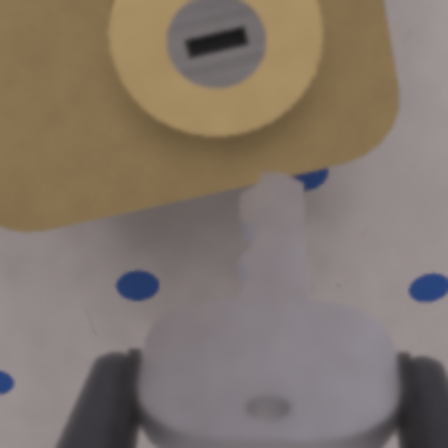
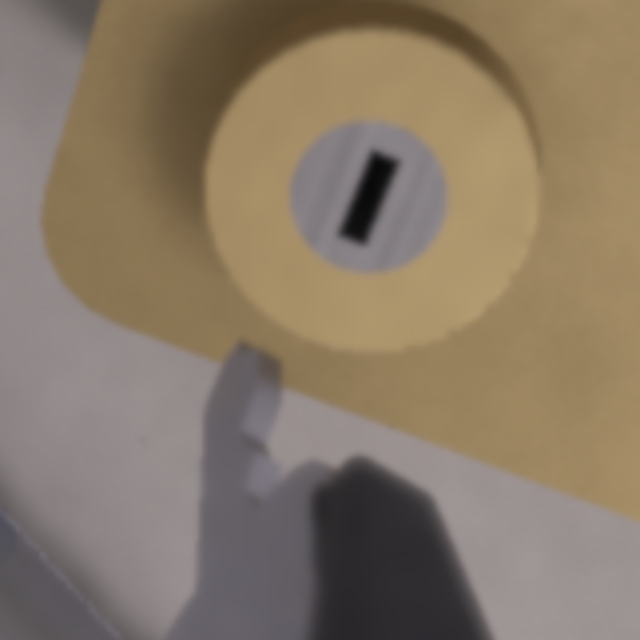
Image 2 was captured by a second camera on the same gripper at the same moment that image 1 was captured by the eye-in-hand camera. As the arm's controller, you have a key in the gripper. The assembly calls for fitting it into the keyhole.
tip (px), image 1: (271, 180)
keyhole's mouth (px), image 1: (216, 42)
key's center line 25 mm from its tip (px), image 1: (270, 281)
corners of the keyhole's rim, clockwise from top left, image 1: (183, 39), (244, 25), (249, 44), (189, 59)
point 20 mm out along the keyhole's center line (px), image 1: (220, 112)
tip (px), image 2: (243, 357)
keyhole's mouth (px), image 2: (368, 198)
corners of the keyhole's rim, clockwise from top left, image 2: (370, 147), (402, 160), (366, 247), (335, 235)
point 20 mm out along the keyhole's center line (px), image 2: (349, 290)
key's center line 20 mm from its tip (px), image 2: (241, 482)
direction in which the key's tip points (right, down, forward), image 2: [0.01, -0.57, 0.82]
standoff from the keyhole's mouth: 28.2 mm
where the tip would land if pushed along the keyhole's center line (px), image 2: (283, 220)
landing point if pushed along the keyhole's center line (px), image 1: (260, 75)
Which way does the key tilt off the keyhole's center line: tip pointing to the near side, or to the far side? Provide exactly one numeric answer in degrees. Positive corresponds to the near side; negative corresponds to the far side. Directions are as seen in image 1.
-6
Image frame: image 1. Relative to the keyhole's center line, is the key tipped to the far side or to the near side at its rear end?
near side
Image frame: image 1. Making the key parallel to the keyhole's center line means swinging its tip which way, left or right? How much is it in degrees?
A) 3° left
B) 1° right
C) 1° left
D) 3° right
A
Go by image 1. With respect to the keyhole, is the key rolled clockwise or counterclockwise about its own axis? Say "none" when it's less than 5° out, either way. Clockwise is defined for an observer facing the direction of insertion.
clockwise
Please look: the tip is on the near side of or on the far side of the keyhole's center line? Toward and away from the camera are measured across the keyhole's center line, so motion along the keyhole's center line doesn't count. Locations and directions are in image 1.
far side
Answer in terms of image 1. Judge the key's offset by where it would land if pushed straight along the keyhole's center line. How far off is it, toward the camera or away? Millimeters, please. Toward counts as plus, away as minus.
-5.4 mm
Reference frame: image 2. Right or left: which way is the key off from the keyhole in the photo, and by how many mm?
Left, 6.8 mm
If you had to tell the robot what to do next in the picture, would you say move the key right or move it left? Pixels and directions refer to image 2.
I'd say move it right.
